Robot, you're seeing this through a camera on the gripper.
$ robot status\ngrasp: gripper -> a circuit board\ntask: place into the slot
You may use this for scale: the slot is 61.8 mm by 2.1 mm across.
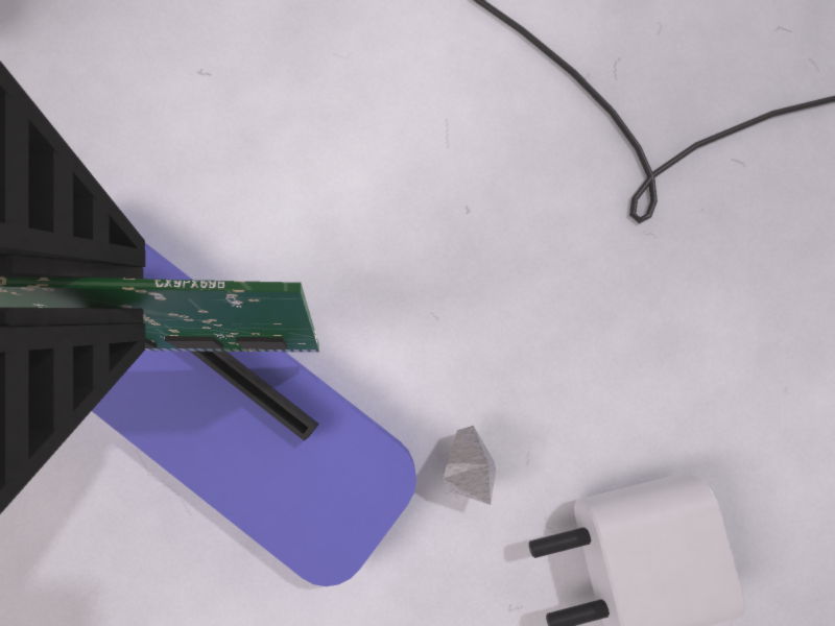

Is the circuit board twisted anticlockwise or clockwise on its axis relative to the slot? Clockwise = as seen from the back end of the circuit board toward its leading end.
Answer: Anticlockwise
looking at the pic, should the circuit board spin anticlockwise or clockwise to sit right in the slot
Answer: clockwise
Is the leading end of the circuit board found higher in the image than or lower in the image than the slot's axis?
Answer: Higher
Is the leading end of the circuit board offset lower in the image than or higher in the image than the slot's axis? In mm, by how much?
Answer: 1 mm higher
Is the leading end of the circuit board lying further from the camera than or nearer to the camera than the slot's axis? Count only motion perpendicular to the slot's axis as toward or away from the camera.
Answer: Further
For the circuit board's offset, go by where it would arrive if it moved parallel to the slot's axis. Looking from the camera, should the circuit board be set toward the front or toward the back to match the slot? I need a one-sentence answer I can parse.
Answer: It should be set toward the front.
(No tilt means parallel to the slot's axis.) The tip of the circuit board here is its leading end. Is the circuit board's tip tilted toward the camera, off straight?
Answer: No.
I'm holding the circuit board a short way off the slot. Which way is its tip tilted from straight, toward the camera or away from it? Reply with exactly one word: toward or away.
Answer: away
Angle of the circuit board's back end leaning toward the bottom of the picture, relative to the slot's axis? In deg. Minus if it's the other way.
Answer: -7.6
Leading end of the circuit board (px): (188, 347)
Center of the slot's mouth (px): (210, 355)
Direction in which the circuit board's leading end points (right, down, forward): [-0.12, 0.23, 0.97]
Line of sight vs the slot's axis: 18.3°
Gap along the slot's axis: 9 mm
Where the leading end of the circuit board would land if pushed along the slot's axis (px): (201, 349)
